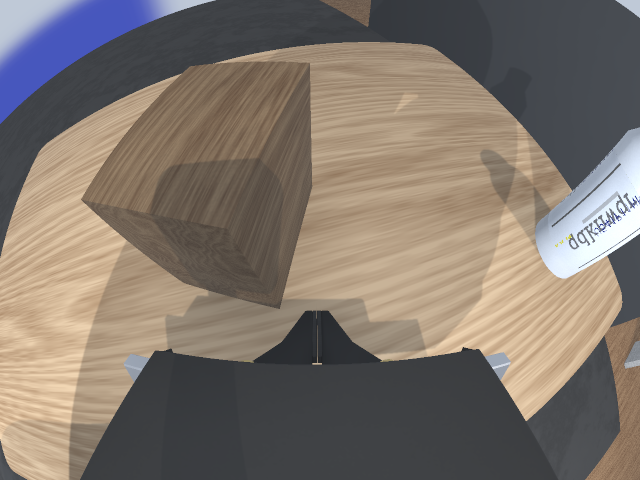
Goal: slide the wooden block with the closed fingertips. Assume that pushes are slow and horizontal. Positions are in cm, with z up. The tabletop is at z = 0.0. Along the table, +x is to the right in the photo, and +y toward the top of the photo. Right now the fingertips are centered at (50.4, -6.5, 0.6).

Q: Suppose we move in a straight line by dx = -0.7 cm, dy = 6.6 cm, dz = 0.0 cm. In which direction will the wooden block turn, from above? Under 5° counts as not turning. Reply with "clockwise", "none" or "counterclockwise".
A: counterclockwise
